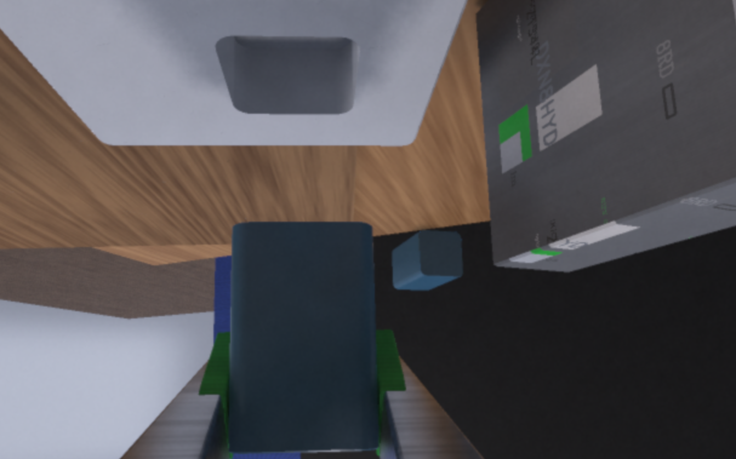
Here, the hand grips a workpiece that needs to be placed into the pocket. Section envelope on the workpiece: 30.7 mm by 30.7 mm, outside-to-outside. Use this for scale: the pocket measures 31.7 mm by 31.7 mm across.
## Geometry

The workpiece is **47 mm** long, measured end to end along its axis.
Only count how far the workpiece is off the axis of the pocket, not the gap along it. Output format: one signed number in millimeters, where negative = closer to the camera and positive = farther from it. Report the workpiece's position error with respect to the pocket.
5.5
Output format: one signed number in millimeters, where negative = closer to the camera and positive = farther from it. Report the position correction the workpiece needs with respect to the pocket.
-5.5
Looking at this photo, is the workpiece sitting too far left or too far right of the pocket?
It's sitting too far right.
